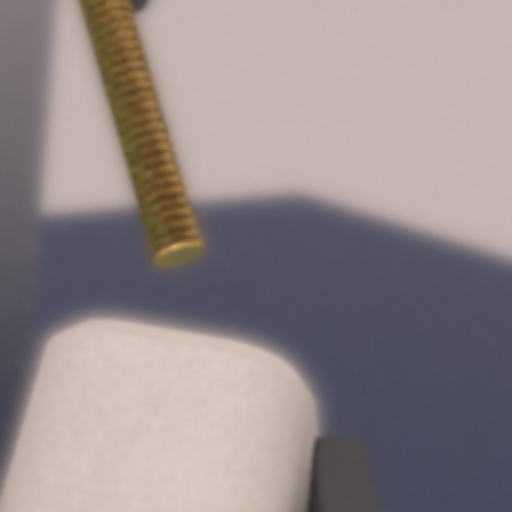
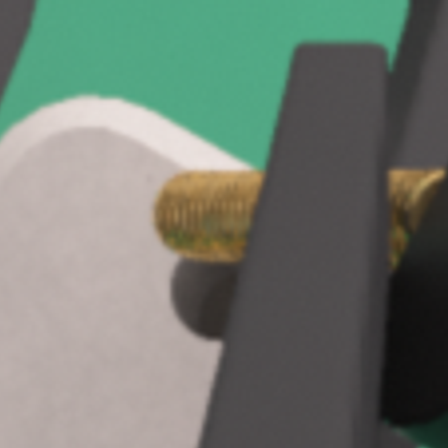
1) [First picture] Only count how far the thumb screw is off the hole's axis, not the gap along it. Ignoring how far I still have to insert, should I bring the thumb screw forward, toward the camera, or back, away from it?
I should bring it back.

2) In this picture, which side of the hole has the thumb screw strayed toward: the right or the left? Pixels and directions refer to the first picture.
It has strayed toward the right.

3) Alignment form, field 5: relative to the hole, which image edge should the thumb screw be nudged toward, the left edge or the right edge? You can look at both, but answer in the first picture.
Left edge

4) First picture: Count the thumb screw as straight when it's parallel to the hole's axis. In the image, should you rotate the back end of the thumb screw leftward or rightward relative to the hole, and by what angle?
Rightward, 29°
